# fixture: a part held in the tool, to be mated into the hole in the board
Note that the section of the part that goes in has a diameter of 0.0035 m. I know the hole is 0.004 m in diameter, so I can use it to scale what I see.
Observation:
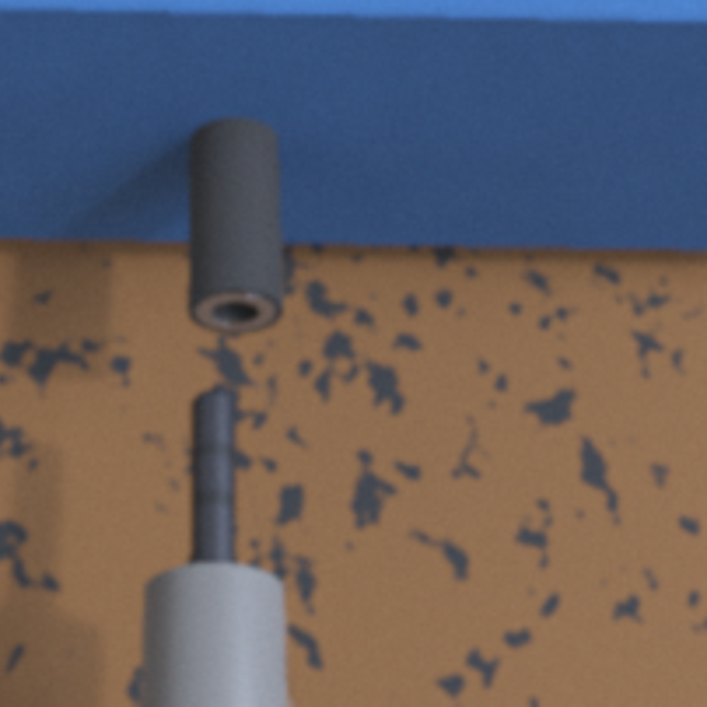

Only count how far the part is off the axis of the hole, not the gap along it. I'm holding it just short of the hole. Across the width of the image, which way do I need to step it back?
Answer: To the right.

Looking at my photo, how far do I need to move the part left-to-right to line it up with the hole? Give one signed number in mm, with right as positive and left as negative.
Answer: +1.8 mm
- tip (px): (213, 395)
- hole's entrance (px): (235, 312)
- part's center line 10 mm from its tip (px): (213, 532)
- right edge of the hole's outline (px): (260, 312)
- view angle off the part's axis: 66.6°
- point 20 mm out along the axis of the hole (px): (237, 581)
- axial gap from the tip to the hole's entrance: 6.3 mm
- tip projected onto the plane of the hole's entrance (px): (213, 317)
